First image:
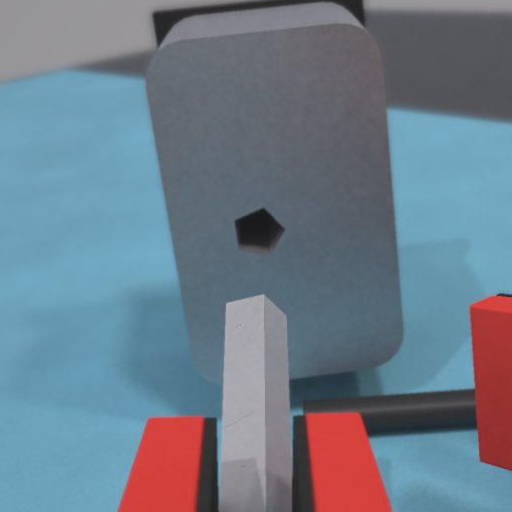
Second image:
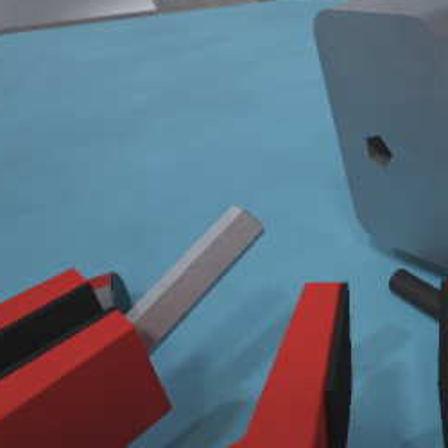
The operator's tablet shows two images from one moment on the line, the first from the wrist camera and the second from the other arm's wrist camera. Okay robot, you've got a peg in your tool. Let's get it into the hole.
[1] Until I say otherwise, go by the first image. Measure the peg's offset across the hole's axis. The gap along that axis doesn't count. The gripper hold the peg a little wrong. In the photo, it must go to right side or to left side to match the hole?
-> Right side
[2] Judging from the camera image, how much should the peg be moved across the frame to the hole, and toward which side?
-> 1 mm toward the right
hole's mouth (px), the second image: [378, 151]
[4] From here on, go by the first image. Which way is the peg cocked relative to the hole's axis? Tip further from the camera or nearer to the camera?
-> nearer
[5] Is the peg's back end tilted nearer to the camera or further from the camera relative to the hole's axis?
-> further
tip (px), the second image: [251, 217]
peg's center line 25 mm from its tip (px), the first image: [253, 484]
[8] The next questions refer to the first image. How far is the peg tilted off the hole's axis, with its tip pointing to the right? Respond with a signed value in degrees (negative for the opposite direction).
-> 0.3
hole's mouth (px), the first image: [258, 232]
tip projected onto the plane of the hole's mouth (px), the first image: [253, 224]
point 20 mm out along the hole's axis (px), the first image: [259, 280]
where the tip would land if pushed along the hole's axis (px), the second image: [375, 144]
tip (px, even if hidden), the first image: [253, 313]
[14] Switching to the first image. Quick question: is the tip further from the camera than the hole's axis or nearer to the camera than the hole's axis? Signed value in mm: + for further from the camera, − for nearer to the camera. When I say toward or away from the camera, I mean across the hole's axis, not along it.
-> -1
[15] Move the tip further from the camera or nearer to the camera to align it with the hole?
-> further
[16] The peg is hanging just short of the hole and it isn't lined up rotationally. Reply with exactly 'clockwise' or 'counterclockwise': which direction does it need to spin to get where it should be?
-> counterclockwise
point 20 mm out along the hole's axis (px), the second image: [311, 191]
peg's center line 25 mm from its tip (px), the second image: [148, 326]
